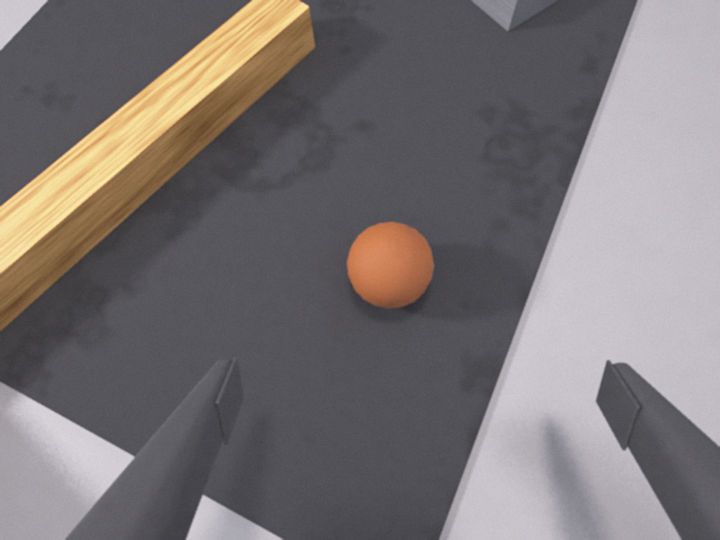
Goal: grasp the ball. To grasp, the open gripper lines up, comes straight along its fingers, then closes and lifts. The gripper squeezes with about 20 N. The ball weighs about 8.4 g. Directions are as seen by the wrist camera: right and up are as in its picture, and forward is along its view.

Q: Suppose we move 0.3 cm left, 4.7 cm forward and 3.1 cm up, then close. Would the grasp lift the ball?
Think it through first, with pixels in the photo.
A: Open fingertips: [265, 258] and [526, 258]
Their height above the table: 1.9 cm
Way in: clear.
The fingers overlap it by 1.3 cm from their tips.
Width at the pads: 2.9 cm
Once gripped, the pads press on it about 10° from head-on.
Weight: about 8.4 g
Center of mass: [390, 265]
The pads can hold that.
Answer: Yes.

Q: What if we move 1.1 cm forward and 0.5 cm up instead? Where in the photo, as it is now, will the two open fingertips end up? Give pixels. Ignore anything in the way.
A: [250, 351] and [580, 353]

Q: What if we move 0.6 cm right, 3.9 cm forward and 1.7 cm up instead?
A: [286, 300] and [560, 301]

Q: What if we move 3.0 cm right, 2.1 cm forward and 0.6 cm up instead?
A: [358, 342] and [667, 344]
